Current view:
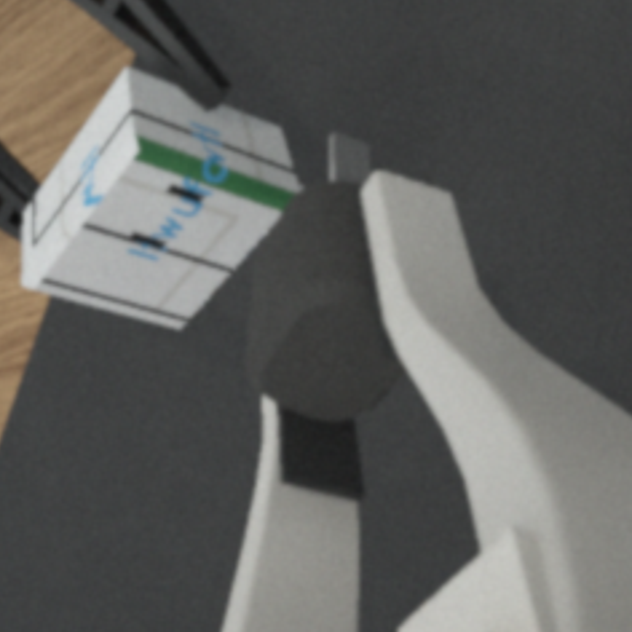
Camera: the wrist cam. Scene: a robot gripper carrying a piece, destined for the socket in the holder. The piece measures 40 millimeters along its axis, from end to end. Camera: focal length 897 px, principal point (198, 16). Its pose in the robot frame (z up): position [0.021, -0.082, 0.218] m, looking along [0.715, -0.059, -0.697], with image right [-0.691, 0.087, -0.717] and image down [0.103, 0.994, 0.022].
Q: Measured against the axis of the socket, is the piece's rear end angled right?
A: No
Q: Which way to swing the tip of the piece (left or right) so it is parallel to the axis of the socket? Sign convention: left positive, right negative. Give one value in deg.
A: +14
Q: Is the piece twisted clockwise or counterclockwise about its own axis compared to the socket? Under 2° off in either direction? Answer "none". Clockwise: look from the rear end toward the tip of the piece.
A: Counterclockwise
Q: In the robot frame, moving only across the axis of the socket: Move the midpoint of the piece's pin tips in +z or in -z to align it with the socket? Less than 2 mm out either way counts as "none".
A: +z
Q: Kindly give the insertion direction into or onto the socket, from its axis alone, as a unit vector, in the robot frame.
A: [0.61, -0.63, -0.48]
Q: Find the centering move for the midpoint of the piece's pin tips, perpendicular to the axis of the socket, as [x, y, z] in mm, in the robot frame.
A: [22.1, 7.6, 18.4]
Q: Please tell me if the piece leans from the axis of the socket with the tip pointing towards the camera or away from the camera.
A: Away
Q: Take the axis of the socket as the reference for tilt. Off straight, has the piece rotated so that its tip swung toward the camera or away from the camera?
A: Away from the camera
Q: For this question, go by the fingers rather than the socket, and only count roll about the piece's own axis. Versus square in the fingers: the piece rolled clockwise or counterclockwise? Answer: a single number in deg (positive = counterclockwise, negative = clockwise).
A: 0
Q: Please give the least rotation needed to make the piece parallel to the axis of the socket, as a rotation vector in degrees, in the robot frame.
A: [-10, -12, 2]
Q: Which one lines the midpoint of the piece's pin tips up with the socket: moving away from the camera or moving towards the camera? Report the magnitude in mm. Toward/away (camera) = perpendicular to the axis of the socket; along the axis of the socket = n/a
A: Away, 4 mm
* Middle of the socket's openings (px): (166, 217)
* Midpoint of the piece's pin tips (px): (332, 166)
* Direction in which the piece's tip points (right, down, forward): [0.12, -0.51, 0.85]
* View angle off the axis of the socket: 48°
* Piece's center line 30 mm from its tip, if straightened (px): (386, 317)
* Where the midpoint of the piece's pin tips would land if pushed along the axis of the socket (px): (330, 160)
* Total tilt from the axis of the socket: 16°
